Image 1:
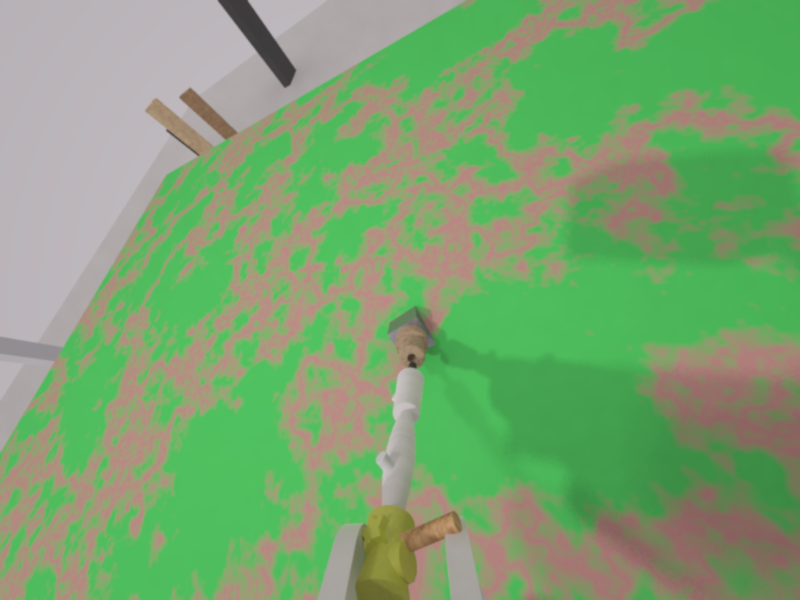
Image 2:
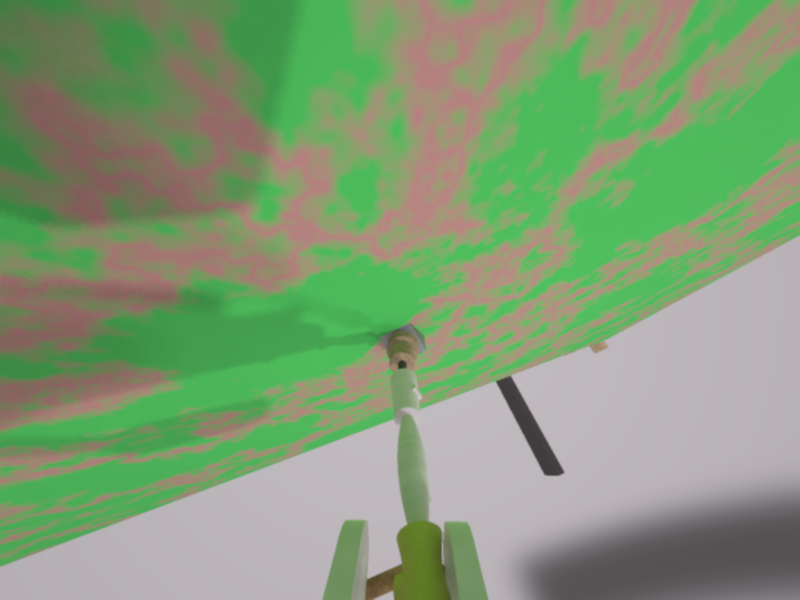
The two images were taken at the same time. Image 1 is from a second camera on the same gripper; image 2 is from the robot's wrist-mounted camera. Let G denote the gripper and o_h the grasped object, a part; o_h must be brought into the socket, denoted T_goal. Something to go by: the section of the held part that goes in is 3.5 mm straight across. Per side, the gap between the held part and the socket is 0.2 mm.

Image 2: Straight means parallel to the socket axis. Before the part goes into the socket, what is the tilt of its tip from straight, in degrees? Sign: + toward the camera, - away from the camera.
+2°
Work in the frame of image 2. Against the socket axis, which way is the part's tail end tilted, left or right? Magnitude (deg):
Right, 5 degrees
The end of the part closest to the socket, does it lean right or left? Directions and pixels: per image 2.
It leans left.
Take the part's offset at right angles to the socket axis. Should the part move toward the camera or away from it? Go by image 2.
away
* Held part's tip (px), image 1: (412, 365)
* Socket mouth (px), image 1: (411, 358)
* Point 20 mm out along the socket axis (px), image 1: (412, 386)
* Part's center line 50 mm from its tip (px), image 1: (398, 469)
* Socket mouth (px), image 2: (402, 364)
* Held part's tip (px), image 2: (401, 364)
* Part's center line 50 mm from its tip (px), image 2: (413, 479)
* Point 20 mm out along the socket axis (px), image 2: (400, 393)
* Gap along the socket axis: 2.8 mm
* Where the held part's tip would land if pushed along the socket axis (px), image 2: (401, 360)
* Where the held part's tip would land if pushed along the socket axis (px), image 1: (412, 361)
